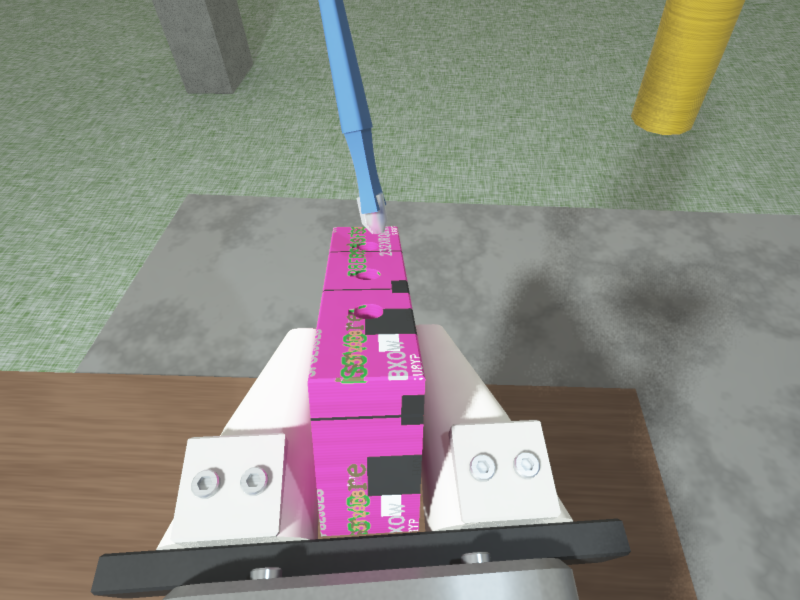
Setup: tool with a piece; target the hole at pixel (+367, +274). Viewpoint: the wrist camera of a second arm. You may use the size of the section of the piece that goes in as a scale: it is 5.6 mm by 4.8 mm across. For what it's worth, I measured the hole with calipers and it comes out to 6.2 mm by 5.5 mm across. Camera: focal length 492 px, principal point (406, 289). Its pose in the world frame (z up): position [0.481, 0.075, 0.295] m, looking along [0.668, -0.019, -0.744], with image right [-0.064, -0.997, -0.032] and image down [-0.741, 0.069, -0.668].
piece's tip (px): (379, 232)
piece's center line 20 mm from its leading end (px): (359, 136)
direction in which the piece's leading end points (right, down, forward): [0.18, 0.93, 0.32]
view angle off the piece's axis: 78°
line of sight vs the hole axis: 65°
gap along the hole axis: 7.0 mm
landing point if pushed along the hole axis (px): (379, 262)
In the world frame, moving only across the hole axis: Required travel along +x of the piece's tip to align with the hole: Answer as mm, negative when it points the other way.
-5.6
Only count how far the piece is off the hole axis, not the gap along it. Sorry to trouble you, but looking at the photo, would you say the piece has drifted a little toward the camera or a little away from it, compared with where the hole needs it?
away
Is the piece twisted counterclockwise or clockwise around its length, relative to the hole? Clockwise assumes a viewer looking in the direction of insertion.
clockwise
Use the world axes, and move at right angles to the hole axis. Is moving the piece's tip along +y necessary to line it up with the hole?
yes
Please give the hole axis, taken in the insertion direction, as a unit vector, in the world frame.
[-0.36, 0.07, -0.93]
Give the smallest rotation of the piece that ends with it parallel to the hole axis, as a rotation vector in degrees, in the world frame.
[10, -8, -5]
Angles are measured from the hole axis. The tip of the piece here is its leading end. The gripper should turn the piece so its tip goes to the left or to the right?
So the tip goes to the left.
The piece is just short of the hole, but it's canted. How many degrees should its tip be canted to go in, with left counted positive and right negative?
+11°
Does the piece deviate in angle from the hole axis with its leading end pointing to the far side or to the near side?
near side
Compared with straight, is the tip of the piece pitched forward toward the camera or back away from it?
The tip is pitched forward toward the camera.
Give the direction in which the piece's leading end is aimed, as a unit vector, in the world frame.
[-0.48, -0.12, -0.87]
